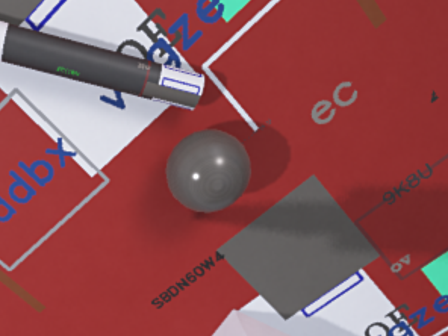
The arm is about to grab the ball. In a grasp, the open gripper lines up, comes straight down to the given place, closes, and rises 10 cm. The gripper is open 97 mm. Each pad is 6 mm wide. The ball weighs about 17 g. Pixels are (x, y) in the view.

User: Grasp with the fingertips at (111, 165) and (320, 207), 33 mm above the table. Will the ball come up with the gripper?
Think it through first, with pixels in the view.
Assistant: Way in: clear.
The fingers overlap it by 5 mm from their tips.
They meet a corner or a slope.
That's too steep for friction to hold.
Answer: No.
